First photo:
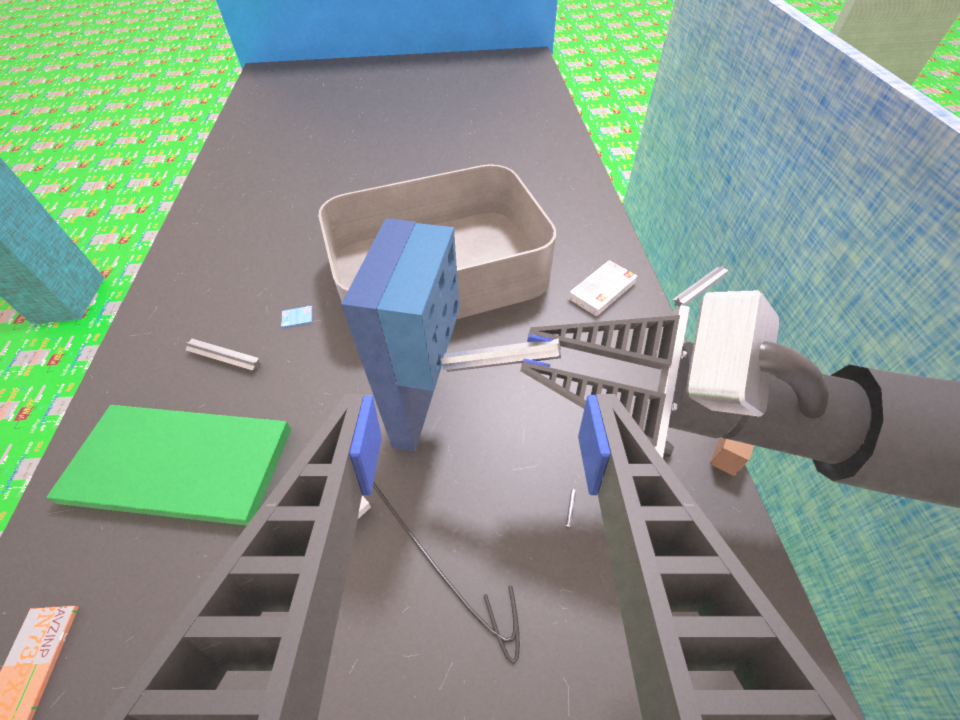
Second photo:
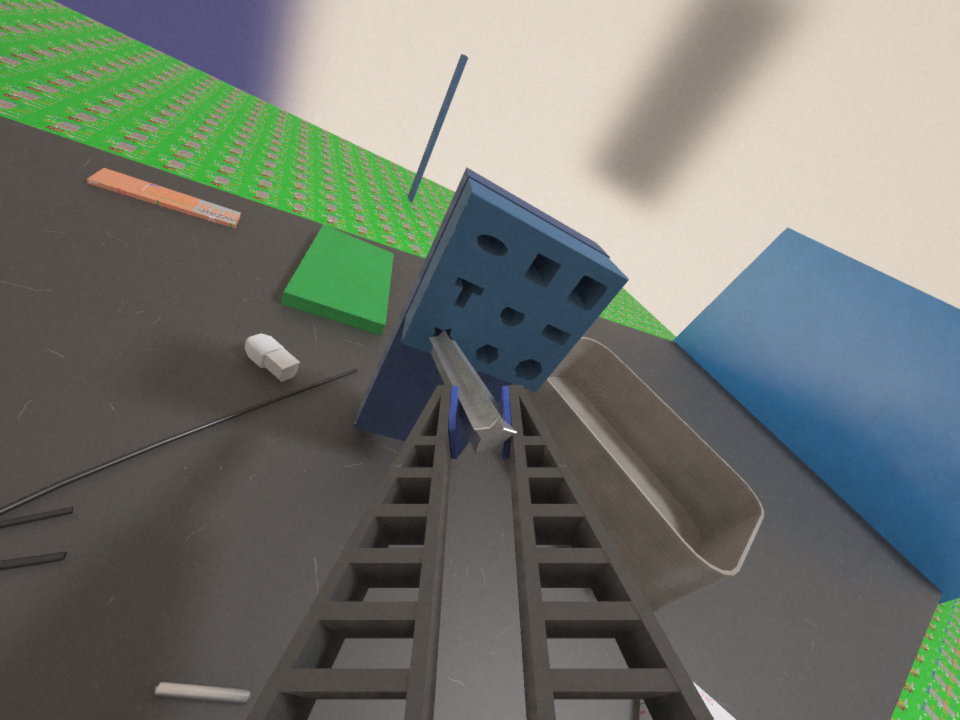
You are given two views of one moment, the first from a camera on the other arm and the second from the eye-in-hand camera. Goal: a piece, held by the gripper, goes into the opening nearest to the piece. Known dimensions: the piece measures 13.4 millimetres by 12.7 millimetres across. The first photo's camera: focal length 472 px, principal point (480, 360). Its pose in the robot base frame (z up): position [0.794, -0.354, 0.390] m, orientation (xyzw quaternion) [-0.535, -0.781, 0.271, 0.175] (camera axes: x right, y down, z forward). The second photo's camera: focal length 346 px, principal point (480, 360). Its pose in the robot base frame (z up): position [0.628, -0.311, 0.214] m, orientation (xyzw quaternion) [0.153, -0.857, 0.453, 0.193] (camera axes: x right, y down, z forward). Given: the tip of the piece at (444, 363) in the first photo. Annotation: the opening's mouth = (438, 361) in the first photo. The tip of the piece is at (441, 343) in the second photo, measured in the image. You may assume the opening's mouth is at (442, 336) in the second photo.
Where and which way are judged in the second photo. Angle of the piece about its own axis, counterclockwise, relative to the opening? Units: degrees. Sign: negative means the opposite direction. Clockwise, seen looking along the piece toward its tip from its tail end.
28
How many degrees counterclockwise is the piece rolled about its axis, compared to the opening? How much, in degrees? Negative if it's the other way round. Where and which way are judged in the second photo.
28
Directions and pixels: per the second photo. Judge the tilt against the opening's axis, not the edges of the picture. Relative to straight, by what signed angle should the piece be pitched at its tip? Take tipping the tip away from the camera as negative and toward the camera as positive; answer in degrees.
+16°
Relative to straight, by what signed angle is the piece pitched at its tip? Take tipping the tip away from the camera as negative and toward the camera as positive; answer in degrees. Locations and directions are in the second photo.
-16°
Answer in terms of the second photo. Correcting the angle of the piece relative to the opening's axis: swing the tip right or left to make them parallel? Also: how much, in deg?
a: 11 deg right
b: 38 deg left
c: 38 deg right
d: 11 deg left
a
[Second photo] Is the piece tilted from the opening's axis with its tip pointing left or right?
Left
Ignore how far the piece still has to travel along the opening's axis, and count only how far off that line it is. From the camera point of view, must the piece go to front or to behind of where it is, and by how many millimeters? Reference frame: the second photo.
To front, 1.0 mm
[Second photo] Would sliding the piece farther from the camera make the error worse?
Yes
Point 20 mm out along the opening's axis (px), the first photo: (466, 365)
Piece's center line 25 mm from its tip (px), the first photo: (477, 359)
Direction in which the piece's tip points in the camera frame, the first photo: [-0.93, 0.12, 0.34]
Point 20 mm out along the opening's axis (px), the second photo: (441, 361)
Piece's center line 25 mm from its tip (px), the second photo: (451, 361)
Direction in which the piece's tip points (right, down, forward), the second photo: [-0.28, -0.37, 0.89]
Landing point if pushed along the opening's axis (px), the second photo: (441, 338)
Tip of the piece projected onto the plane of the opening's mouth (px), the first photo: (438, 362)
